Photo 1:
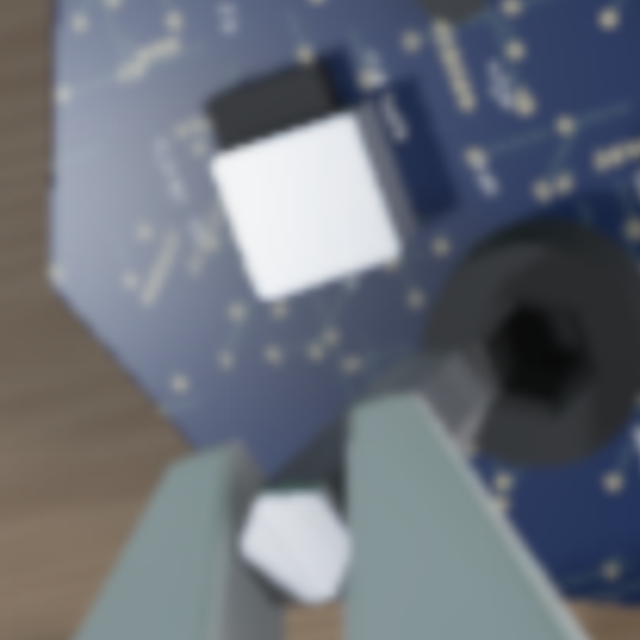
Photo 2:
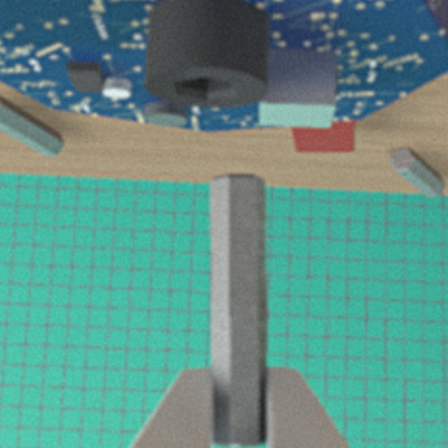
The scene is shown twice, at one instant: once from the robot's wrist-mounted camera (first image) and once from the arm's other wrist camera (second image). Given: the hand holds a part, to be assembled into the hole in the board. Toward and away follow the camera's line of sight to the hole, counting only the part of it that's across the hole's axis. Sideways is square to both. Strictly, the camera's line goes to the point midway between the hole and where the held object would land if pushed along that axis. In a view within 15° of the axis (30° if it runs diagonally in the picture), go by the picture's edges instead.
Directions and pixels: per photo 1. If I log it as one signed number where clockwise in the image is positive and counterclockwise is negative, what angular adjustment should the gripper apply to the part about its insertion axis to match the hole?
20°
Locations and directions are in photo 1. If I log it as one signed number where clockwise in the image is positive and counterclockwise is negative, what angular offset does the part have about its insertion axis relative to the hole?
-20°
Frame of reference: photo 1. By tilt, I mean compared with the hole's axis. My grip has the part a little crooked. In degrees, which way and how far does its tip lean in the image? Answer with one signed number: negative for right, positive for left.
-4°
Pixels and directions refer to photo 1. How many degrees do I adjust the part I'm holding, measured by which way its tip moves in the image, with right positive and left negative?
-4°
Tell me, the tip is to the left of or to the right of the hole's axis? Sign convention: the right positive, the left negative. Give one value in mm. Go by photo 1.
-4.6
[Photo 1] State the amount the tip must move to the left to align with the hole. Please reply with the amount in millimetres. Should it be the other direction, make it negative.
-4.6
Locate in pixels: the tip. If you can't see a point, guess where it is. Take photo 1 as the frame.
[438, 397]
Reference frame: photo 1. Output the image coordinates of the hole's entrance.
[533, 357]
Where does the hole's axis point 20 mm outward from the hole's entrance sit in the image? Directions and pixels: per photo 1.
[495, 441]
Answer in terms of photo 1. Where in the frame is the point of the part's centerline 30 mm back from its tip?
[319, 523]
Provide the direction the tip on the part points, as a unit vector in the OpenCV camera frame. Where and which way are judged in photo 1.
[0.27, -0.10, 0.96]
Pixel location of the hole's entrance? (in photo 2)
[206, 89]
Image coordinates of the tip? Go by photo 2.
[238, 177]
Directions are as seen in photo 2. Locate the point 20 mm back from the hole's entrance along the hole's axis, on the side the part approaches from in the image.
[199, 237]
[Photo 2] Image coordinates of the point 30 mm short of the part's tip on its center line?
[240, 408]
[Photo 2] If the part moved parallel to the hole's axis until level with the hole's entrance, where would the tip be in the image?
[241, 94]
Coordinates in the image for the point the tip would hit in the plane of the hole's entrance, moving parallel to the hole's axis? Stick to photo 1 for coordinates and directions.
[464, 352]
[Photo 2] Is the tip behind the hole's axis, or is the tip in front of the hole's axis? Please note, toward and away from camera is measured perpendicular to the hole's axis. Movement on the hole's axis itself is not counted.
Behind
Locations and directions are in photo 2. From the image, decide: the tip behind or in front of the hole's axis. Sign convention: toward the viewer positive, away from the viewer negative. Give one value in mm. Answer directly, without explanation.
-1.6
